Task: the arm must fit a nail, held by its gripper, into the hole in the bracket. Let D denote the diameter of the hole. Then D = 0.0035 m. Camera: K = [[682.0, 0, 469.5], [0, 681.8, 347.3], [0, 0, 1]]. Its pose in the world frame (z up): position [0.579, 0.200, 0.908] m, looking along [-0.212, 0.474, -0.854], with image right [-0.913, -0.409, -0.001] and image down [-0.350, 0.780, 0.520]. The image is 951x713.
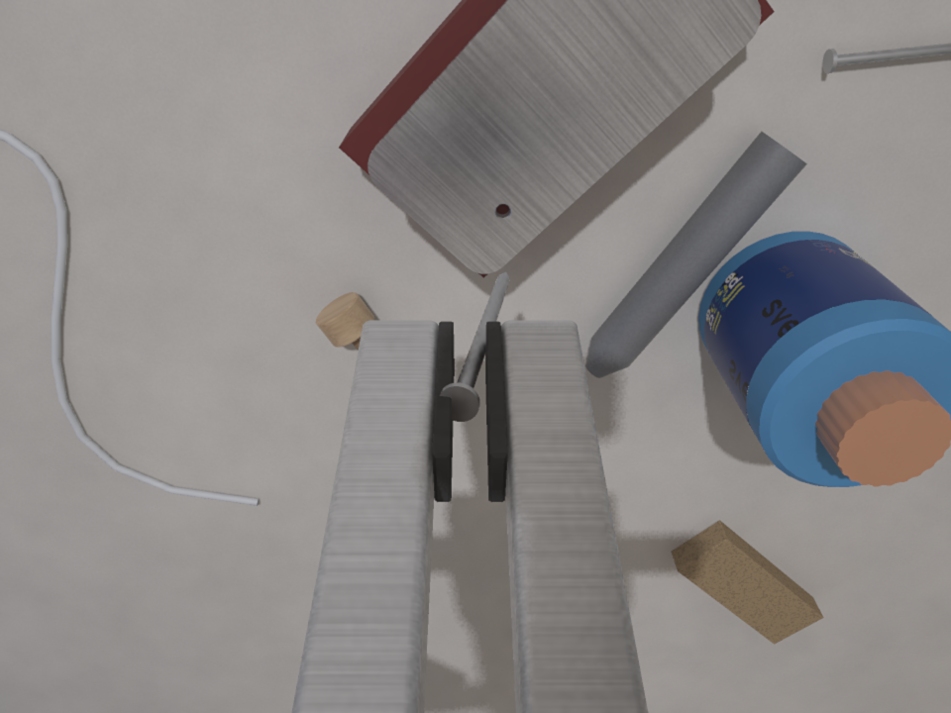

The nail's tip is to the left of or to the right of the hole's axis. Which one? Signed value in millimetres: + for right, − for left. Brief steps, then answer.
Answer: Tip at (505, 272), hole at (503, 211)
Gap along the axis ≈ 25.2 mm
Pushed straight in, it lands at (501, 229)
Its miss has a component of 3.6 px left
Scale that way ≈ 4.11 px/mm
Offset = 3.6 / 4.11 = 0.9 mm
Final answer: -0.9

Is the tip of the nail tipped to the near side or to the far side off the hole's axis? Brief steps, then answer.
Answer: Tip at (505, 272)
50 mm back along its center line: (463, 391)
If it were straight, that would be at (520, 413)
The difference has a component of 24.1 px to the near side
At about 5.39 px/mm, that's 24.1 / 5.39 = 4.5 mm
Its tail end leans asin(4.5 / 50) = 5° that way, so its tip points to the far side
Final answer: far side

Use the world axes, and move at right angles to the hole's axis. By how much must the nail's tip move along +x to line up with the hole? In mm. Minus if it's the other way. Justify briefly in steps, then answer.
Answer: Move right ≈ 0.9 mm, along [-0.85, -0.52, 0.00]
Move to the far side ≈ -4.6 mm, along [-0.52, 0.85, 0.00]
x: 0.9 × -0.85 + -4.6 × -0.52 = 1.6 mm
Final answer: +1.6

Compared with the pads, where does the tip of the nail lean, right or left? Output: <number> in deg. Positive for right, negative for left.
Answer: +10

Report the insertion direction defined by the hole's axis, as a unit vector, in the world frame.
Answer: [0.00, 0.00, -1.00]

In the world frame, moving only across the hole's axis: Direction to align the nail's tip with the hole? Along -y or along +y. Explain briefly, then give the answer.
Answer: Move right ≈ 0.9 mm, along [-0.85, -0.52, 0.00]
Move to the far side ≈ -4.6 mm, along [-0.52, 0.85, 0.00]
y: 0.9 × -0.52 + -4.6 × 0.85 = -4.4 mm
Final answer: -y

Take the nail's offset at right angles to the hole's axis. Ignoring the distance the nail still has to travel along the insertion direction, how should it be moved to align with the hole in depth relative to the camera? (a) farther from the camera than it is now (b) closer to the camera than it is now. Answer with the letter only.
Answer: b

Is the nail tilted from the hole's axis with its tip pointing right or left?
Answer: right

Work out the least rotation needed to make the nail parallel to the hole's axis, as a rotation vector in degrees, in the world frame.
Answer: [1, -11, 0]

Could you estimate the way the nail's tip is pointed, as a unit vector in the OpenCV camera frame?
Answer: [0.17, -0.45, 0.87]
